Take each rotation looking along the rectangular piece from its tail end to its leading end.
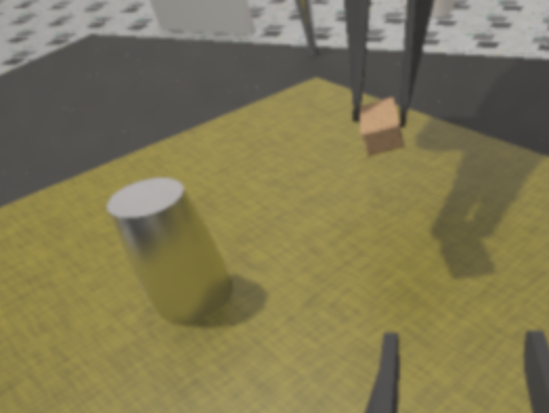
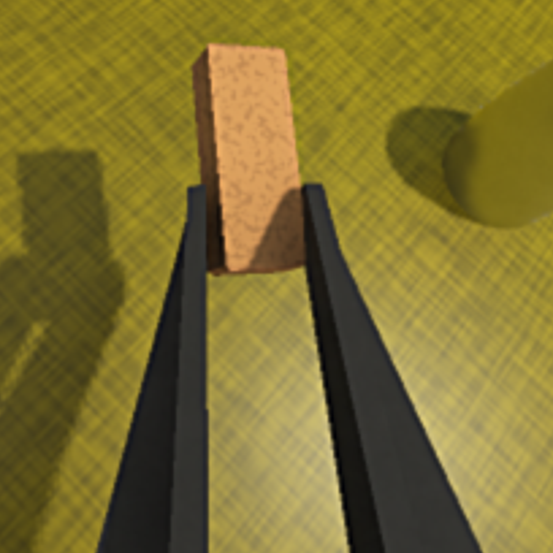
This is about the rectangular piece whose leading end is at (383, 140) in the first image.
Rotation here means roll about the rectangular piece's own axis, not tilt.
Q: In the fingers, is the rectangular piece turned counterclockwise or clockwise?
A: clockwise
